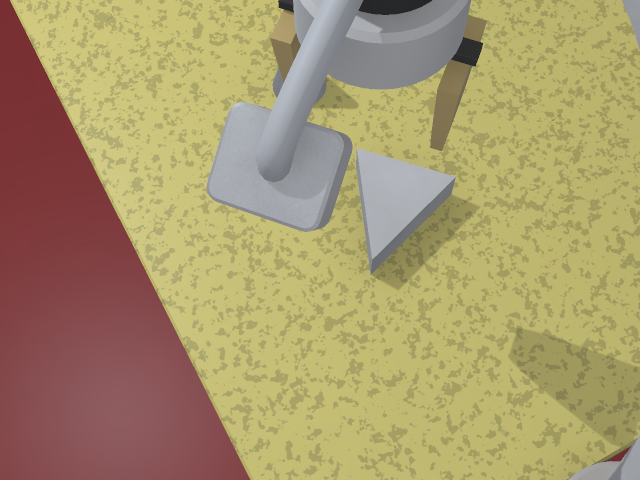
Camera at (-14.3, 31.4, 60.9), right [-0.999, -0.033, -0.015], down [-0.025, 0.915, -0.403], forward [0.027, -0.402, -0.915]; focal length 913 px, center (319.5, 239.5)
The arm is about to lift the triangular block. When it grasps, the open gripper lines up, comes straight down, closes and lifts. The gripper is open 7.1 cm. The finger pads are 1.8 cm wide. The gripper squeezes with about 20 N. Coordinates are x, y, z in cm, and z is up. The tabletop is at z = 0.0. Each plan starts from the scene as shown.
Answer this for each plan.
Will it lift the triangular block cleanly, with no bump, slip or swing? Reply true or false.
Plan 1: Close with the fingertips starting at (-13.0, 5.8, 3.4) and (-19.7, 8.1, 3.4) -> false
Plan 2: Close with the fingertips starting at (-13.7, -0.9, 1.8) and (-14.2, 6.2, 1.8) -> false
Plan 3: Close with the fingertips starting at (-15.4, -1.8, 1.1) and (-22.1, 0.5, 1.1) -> false
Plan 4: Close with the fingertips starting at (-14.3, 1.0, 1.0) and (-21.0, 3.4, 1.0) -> true
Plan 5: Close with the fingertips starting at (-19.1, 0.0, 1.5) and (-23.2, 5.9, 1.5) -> false
